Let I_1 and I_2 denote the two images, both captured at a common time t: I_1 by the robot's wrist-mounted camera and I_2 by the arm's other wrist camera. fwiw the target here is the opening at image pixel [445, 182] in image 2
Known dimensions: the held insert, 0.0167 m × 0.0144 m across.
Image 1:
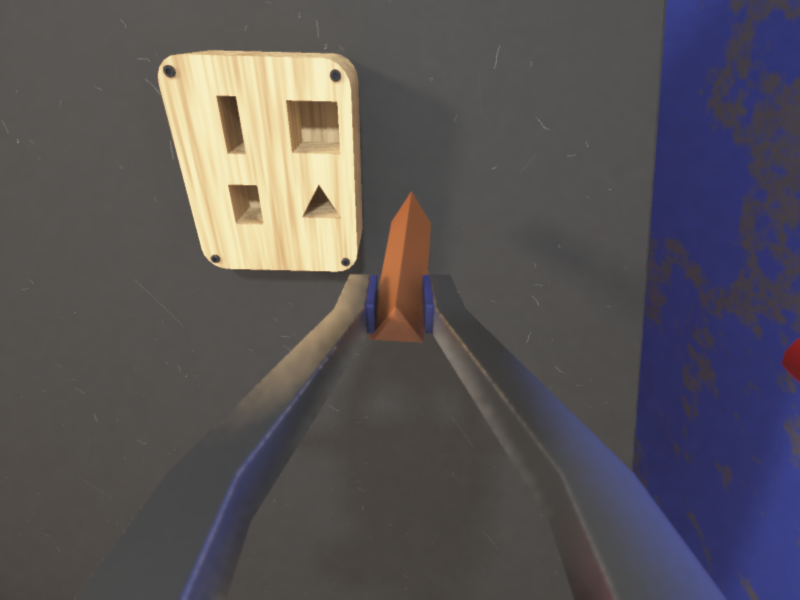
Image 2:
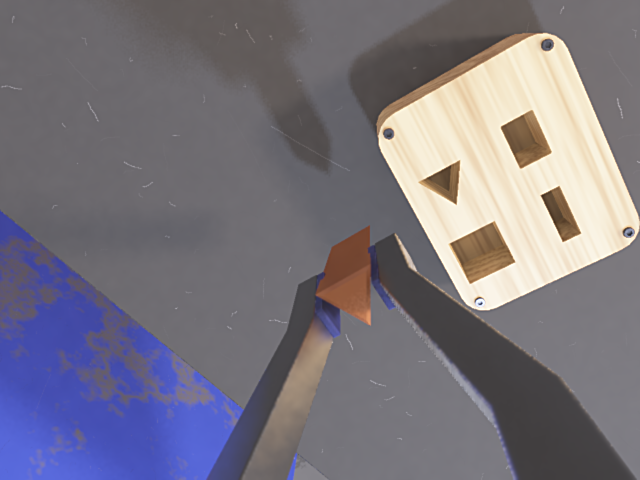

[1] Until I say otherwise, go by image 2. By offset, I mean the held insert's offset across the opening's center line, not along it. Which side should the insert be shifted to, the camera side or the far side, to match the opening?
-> The camera side, 13.9 mm.
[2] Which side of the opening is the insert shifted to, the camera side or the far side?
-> The far side, 13.9 mm.
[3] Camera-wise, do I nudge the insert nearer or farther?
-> nearer
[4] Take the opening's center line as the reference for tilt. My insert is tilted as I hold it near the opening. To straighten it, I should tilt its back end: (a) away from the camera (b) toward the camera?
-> a
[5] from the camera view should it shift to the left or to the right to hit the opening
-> to the right
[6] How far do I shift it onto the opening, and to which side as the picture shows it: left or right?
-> 37.5 mm to the right
